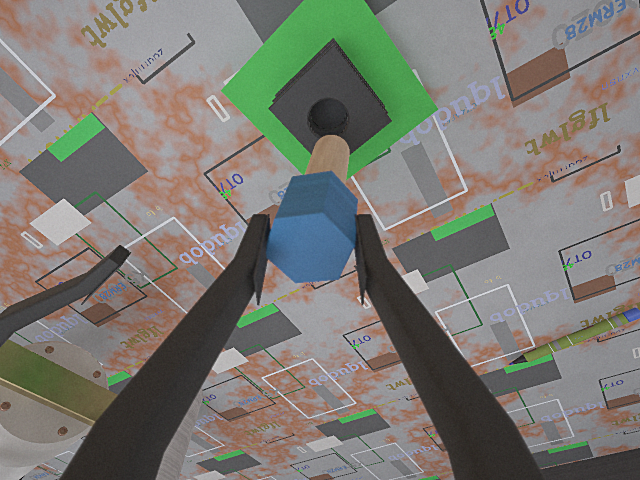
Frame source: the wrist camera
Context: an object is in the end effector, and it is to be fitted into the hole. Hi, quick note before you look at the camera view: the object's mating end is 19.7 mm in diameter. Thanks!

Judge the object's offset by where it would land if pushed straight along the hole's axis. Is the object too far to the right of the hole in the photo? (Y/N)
Y
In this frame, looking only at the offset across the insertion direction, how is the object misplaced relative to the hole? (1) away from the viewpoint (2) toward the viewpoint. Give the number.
1
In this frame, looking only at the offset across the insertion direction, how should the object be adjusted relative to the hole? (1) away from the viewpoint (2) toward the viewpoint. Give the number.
2
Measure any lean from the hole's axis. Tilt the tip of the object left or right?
Left
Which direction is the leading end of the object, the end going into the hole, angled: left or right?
right
